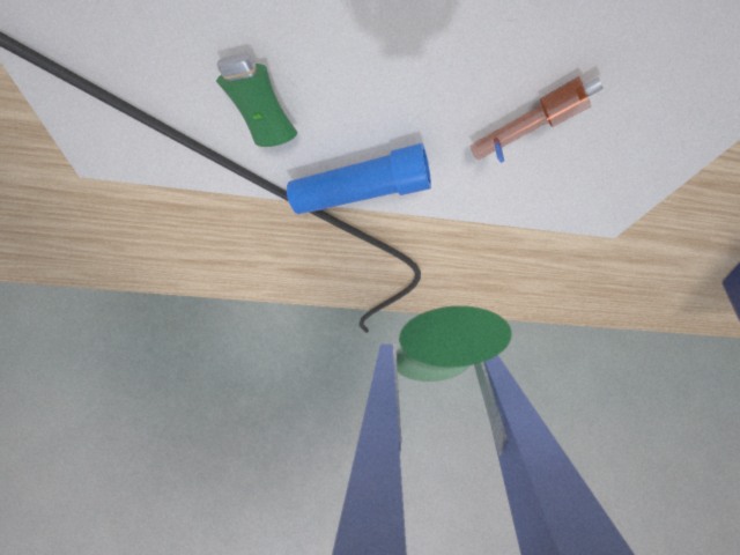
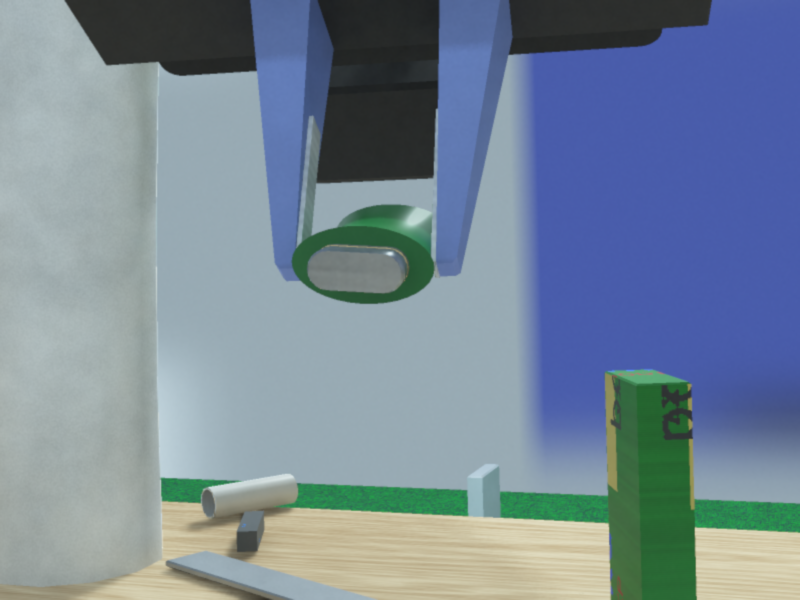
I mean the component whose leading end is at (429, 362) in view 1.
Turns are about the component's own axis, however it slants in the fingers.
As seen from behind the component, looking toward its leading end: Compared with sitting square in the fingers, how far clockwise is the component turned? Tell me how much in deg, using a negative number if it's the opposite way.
-5

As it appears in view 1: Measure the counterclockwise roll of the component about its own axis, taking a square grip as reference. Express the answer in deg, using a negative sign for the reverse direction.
5
